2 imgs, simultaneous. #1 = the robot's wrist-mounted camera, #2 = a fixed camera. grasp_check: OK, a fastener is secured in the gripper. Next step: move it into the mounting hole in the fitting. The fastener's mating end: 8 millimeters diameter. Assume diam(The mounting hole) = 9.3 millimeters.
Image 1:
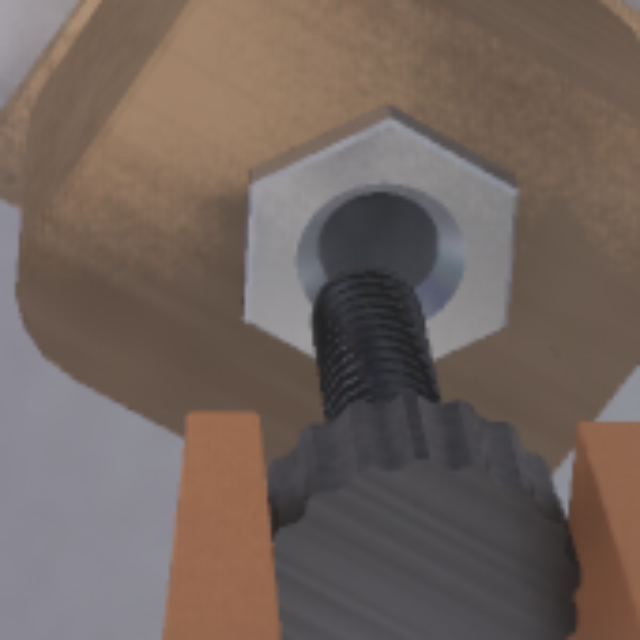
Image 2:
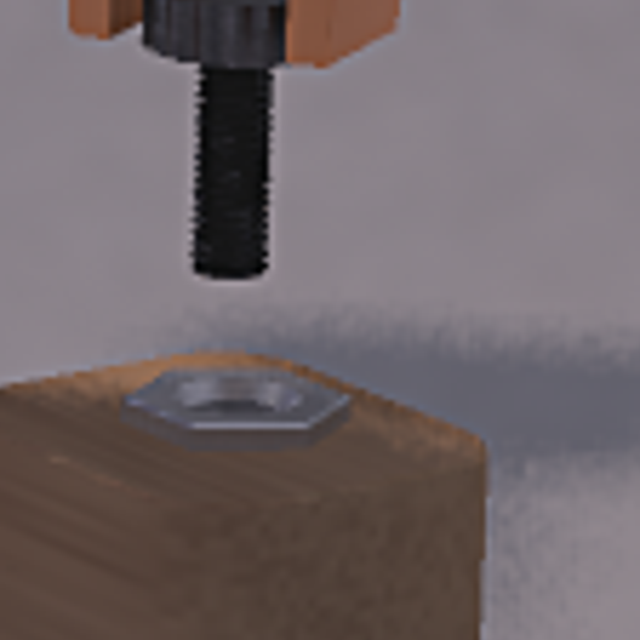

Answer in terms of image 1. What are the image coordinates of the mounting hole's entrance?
(380, 259)

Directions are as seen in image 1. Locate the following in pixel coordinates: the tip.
(365, 313)

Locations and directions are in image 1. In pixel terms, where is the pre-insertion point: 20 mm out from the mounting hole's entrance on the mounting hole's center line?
(413, 421)

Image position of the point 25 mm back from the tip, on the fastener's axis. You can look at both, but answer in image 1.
(409, 550)

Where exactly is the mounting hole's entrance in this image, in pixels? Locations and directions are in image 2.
(236, 395)

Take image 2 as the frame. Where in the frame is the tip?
(228, 271)

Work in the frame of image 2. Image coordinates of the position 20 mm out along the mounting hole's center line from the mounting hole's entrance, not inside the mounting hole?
(243, 203)

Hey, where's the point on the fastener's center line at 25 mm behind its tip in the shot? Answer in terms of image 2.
(237, 28)

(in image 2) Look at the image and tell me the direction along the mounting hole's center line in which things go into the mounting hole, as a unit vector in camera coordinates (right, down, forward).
[-0.04, 0.97, 0.24]

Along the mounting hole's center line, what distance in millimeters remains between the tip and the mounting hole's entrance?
12 mm

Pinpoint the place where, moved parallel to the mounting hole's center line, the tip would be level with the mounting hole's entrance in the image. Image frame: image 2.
(224, 384)

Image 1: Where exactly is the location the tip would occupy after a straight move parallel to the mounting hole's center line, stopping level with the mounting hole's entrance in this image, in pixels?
(349, 223)

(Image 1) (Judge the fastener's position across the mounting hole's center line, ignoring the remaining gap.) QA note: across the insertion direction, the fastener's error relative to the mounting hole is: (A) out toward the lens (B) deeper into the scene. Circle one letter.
A

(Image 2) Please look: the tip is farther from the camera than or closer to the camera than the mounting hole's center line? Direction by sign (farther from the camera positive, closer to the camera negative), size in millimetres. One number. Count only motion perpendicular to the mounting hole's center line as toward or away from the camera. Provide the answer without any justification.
4

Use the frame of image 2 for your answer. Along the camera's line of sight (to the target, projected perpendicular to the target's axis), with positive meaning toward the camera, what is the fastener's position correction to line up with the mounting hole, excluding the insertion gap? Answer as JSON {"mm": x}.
{"mm": 4}
